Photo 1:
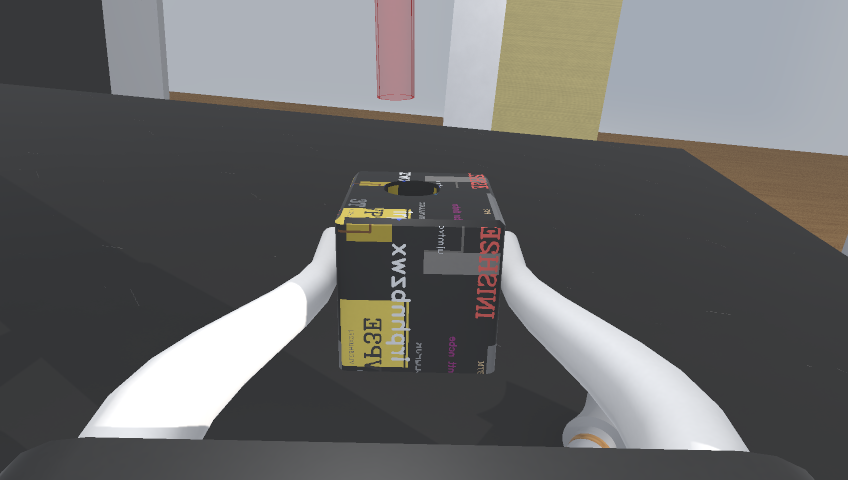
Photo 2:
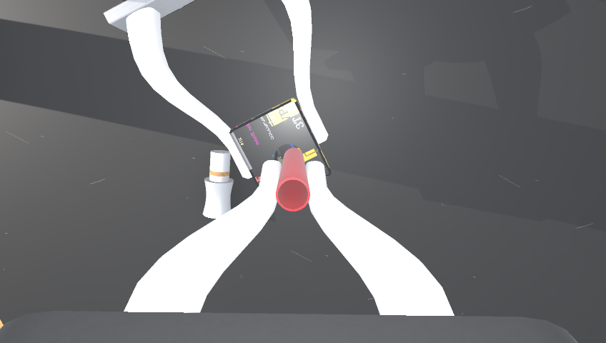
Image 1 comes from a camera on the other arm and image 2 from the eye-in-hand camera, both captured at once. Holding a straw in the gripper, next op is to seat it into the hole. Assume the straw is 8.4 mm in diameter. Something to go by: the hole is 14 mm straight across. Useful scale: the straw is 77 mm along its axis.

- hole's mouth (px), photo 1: x=411, y=187
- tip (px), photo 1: x=395, y=97
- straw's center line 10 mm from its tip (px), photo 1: x=395, y=50
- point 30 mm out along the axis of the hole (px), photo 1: x=414, y=57
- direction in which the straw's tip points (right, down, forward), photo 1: [0.00, 0.92, 0.38]
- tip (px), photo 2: x=293, y=157
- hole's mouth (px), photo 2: x=288, y=158
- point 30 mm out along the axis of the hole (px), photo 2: x=287, y=170
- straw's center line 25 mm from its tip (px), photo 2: x=293, y=165
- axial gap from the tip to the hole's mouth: 21.6 mm
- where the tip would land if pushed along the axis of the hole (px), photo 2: x=293, y=150
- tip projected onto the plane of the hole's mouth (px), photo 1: x=395, y=190
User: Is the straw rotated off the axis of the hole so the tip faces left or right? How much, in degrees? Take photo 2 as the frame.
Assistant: 0°
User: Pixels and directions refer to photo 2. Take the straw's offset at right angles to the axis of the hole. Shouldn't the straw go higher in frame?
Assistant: No
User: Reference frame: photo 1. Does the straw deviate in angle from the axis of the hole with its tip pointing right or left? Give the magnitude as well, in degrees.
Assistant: 1° right
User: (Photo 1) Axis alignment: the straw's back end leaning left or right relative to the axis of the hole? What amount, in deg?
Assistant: 1° left
